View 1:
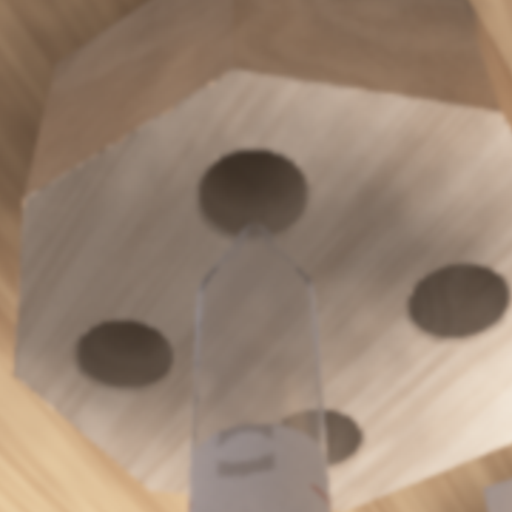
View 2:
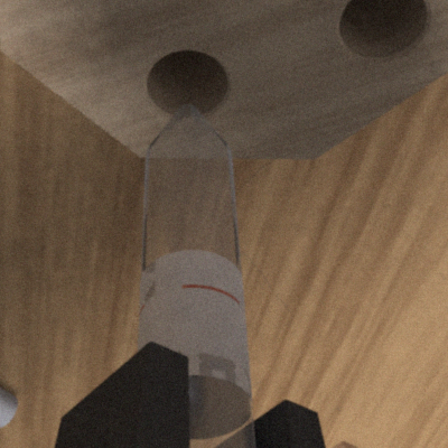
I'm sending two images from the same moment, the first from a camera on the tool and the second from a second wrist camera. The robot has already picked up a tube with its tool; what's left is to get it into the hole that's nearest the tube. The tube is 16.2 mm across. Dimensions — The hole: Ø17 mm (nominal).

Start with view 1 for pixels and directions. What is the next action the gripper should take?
It's lined up and straight, so guide it straight in.
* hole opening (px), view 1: [253, 197]
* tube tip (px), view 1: [255, 234]
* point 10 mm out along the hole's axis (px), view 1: [254, 238]
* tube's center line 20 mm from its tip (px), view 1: [256, 326]
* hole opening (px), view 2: [187, 86]
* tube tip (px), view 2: [187, 112]
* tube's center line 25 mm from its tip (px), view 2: [189, 199]
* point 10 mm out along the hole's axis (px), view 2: [188, 116]
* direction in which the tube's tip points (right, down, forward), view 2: [0.00, -0.67, 0.74]
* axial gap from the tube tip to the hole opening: 9.0 mm
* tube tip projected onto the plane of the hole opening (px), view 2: [187, 86]
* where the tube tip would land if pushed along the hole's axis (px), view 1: [254, 198]
